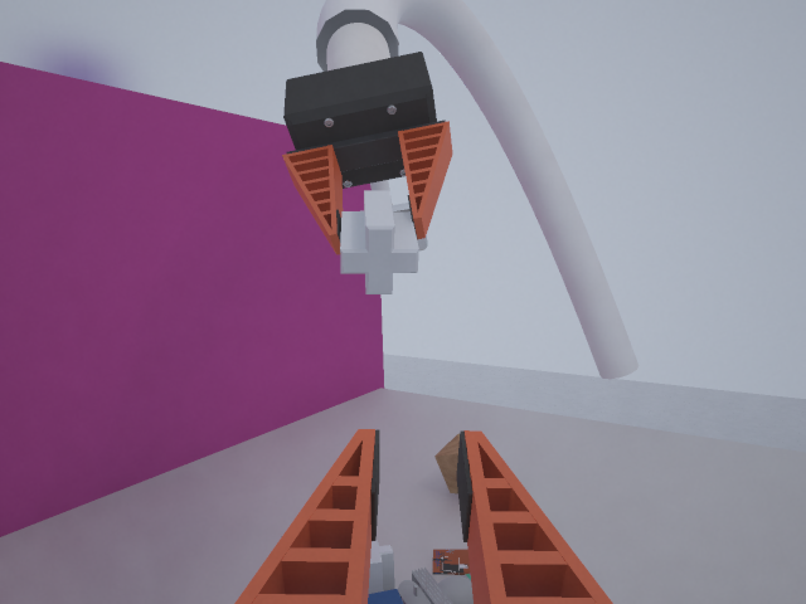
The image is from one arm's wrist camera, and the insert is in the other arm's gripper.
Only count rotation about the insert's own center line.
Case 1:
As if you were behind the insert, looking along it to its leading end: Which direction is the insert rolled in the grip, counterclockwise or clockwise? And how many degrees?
Counterclockwise, 13.0°
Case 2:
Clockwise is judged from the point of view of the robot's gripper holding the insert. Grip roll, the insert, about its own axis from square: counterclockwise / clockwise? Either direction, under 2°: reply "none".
Counterclockwise
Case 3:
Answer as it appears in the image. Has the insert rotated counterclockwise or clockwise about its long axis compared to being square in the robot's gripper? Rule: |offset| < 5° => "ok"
Clockwise
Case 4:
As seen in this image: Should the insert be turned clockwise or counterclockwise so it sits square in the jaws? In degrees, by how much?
Counterclockwise, 13.0°
